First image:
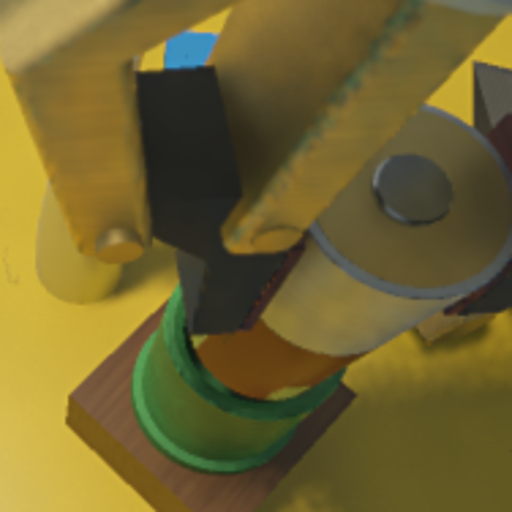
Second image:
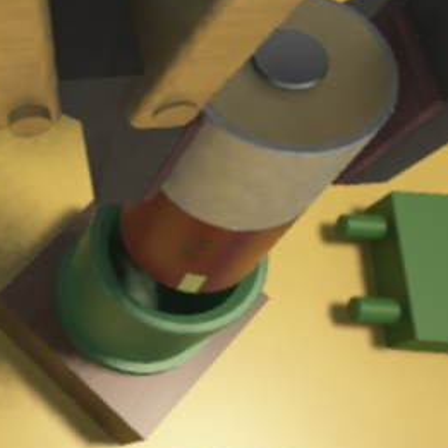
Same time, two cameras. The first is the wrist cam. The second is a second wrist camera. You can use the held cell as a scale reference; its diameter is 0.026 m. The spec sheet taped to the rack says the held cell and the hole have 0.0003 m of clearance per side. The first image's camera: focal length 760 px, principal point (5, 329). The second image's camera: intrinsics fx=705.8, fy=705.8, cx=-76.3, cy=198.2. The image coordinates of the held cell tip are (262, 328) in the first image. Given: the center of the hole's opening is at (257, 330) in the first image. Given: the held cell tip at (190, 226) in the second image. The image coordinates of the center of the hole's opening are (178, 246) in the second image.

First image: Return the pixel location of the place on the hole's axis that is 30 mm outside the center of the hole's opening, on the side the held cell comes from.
(310, 254)
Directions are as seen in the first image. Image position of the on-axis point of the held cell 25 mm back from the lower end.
(320, 275)
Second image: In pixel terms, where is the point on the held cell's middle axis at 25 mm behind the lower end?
(228, 161)
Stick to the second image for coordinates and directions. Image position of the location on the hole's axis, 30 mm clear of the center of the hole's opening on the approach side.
(235, 185)
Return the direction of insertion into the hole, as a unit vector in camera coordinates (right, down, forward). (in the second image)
[0.04, 0.38, 0.92]
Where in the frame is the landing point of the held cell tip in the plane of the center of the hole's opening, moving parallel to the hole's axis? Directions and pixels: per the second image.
(181, 237)
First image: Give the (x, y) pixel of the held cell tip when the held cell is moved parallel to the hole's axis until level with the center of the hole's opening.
(254, 340)
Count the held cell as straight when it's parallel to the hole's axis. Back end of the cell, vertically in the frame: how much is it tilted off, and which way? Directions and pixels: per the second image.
4°, up
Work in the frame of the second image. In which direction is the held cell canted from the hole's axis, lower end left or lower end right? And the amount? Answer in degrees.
3° right
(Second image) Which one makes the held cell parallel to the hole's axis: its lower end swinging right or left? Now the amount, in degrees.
3° left
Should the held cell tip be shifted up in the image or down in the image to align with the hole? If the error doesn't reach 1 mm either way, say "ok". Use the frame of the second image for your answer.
Down
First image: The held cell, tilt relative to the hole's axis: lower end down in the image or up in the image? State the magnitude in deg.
4° up
